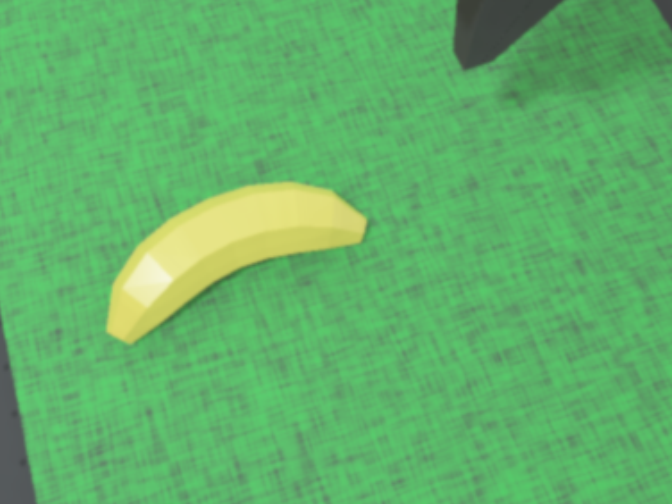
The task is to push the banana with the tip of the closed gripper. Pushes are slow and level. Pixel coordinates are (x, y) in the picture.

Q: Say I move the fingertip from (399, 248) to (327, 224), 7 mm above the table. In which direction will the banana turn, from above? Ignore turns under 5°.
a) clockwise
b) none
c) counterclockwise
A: c
